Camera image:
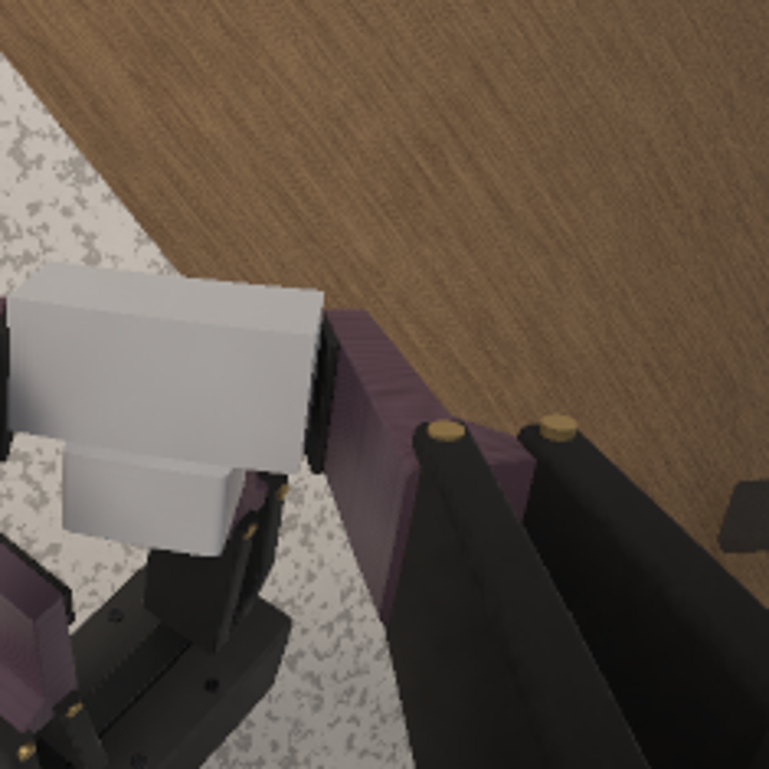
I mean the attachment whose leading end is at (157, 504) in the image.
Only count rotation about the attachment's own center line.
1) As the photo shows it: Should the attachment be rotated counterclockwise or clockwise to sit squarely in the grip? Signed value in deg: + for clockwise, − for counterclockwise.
-14
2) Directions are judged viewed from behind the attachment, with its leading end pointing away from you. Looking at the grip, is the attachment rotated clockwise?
Yes
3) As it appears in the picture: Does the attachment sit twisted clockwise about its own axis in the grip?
Yes
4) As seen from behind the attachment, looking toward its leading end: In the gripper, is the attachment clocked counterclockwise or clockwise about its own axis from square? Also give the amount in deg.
14° clockwise
